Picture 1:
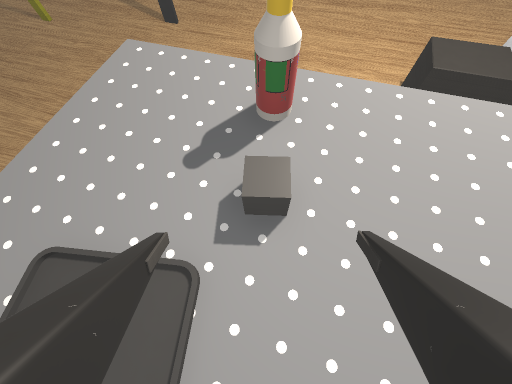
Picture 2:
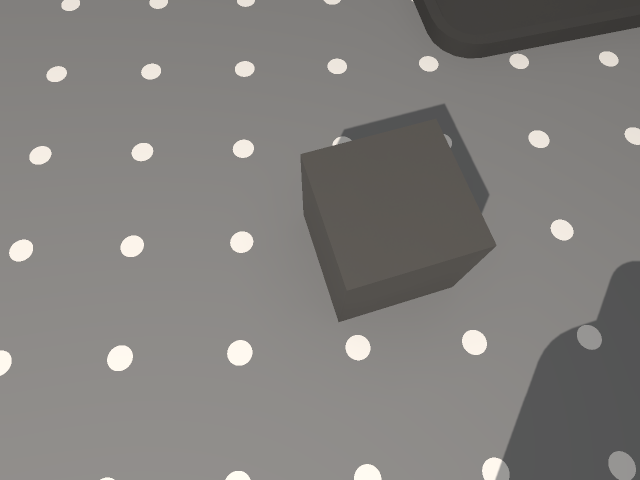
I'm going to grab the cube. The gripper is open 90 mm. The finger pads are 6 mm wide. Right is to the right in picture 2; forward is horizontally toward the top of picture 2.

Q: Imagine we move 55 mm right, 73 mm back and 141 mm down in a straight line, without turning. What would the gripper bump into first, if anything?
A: The cube
